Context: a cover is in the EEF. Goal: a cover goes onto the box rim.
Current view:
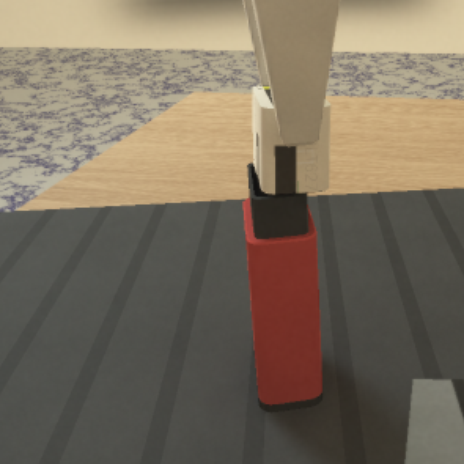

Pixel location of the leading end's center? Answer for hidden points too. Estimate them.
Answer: (289,174)

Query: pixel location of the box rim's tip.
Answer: (275,177)

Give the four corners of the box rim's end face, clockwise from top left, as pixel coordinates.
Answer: (246,163), (296,158), (308,194), (251,200)

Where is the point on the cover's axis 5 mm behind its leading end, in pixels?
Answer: (289,160)

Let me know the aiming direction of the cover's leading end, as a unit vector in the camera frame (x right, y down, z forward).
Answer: [-0.02, 0.97, 0.26]

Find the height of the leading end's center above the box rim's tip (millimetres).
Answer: 2

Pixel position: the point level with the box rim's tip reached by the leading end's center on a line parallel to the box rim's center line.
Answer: (289,180)

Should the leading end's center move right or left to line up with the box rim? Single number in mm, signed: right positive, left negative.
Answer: -5

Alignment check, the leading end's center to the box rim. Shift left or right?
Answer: left

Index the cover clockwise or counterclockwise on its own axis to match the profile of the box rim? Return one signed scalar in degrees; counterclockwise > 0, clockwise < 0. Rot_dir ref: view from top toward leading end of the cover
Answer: -2

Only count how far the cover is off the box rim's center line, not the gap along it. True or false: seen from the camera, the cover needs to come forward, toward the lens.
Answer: False

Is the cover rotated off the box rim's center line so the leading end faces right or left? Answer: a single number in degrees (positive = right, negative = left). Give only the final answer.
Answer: -3

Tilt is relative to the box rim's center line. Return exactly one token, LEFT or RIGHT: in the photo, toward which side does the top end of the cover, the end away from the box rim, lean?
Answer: RIGHT

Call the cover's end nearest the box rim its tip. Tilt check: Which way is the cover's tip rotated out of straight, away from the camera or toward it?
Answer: The tip is rotated 3° toward the camera.

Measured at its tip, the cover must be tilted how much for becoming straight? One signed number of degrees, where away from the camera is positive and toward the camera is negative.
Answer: +3°

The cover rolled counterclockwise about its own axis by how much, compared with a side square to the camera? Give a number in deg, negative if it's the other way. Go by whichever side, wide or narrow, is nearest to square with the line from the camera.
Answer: 8

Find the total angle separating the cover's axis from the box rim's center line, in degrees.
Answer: 4
